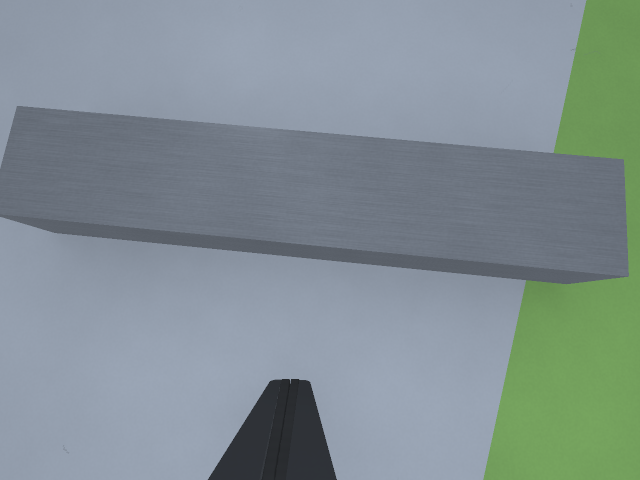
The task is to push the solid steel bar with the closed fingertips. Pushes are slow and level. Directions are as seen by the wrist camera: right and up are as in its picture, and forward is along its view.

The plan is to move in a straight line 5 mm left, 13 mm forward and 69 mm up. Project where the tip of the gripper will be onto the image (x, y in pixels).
(276, 151)

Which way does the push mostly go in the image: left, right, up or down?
up

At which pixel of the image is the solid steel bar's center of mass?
(307, 200)

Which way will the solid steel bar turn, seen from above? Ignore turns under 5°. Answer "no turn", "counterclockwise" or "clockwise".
clockwise

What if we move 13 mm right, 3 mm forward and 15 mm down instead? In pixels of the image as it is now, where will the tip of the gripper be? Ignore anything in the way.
(337, 434)

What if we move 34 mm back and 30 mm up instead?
(277, 294)
